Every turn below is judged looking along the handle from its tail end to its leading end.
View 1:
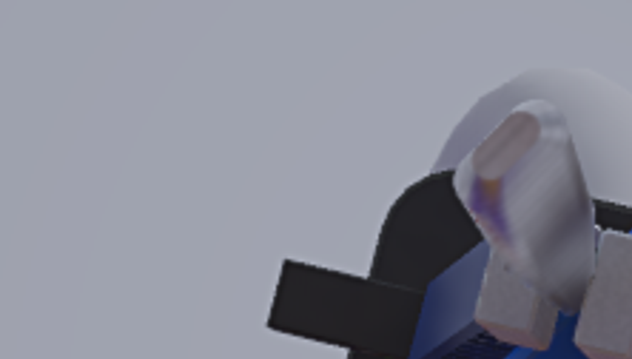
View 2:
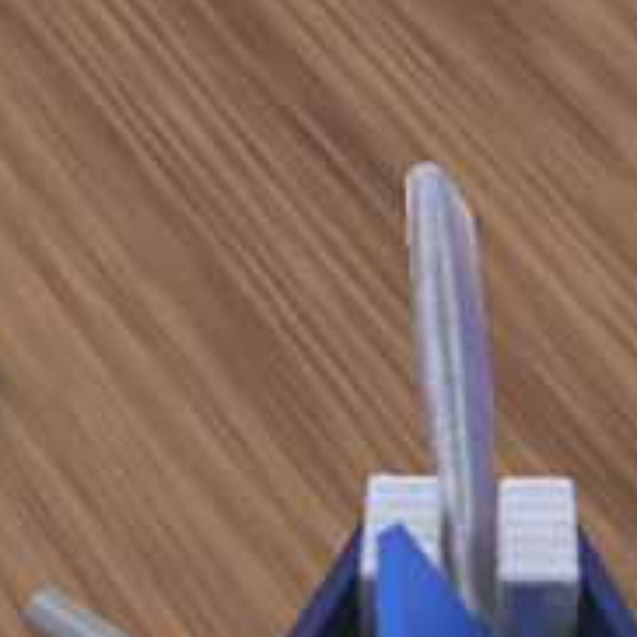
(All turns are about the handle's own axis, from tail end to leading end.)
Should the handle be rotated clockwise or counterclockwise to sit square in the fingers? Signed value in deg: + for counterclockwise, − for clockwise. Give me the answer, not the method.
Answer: -30
